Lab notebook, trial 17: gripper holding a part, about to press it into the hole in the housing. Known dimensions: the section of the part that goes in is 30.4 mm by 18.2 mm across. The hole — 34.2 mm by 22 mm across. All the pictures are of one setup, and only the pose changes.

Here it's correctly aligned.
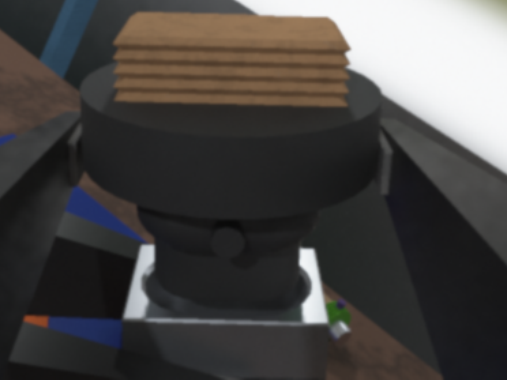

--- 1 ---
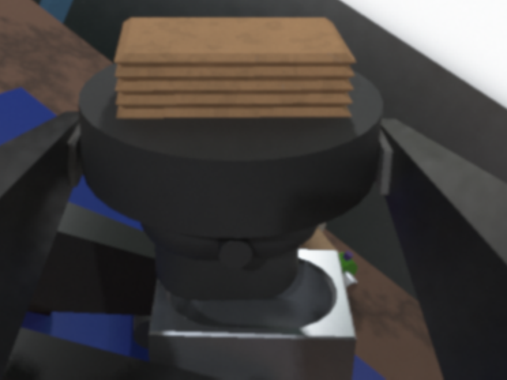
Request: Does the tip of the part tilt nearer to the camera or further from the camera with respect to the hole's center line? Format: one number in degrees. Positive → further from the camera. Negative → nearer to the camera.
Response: 0
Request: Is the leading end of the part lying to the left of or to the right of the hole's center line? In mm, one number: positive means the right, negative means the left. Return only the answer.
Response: -5
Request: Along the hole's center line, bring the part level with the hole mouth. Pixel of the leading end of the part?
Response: (226, 276)

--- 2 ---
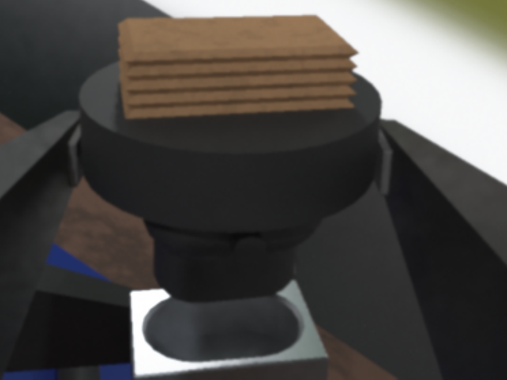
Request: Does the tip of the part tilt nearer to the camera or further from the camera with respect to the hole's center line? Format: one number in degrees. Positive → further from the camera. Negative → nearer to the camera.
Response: 2
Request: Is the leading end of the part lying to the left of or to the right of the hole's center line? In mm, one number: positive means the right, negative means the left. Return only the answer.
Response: 0
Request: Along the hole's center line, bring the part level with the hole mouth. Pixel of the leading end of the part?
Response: (223, 327)

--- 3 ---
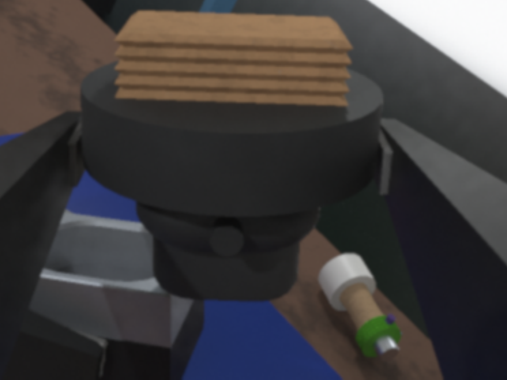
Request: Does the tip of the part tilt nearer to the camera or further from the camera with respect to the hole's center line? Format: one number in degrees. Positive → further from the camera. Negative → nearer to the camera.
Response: 0
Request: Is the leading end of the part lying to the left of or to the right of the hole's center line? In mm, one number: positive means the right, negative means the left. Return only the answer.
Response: 26
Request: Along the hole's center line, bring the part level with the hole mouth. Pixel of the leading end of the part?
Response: (224, 288)

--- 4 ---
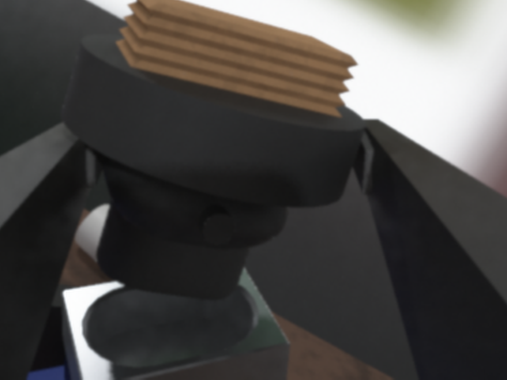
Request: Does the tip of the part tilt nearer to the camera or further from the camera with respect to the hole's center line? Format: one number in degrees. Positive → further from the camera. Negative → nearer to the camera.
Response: -11
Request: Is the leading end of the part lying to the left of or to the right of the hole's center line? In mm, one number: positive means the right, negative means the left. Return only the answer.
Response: -1
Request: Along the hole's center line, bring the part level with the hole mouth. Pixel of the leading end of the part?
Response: (165, 300)
